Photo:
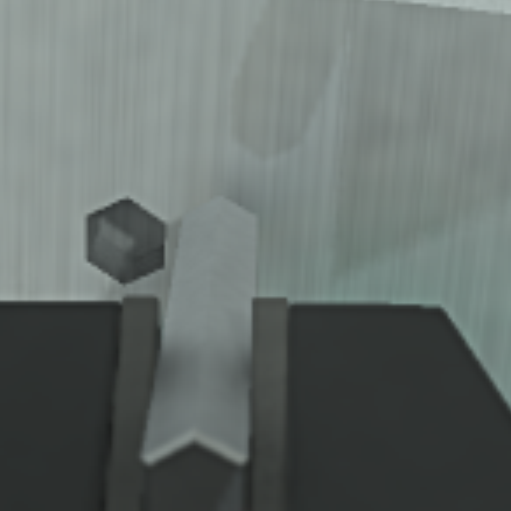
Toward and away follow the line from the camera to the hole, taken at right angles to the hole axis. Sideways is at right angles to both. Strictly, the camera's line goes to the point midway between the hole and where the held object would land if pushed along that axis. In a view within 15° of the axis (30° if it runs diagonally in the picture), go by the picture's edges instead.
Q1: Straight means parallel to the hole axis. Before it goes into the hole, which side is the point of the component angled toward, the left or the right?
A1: It's angled toward the left.

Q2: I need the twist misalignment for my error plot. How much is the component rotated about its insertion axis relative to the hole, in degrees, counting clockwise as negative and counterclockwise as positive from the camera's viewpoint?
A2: 5°

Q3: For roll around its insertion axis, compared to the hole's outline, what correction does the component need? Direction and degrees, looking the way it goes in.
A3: Clockwise 5°

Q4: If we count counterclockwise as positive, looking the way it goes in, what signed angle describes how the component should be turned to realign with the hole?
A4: -5°

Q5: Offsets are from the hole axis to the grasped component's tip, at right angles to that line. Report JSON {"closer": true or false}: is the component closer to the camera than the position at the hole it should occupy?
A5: {"closer": true}

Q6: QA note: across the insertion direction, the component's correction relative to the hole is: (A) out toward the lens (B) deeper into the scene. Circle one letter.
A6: B

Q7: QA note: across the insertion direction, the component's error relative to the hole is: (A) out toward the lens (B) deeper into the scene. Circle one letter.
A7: A

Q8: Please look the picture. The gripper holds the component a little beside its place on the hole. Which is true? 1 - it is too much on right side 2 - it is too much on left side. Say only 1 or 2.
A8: 1

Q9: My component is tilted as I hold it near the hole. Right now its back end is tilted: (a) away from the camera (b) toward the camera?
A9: b

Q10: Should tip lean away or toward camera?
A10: toward
